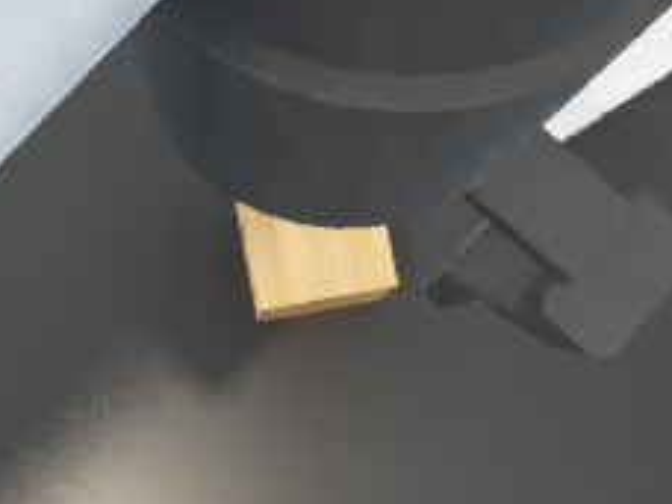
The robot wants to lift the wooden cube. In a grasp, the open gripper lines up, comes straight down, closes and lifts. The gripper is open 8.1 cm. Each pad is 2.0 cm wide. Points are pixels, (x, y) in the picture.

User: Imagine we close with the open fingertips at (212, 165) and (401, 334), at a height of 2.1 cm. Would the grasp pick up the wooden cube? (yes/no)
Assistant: yes
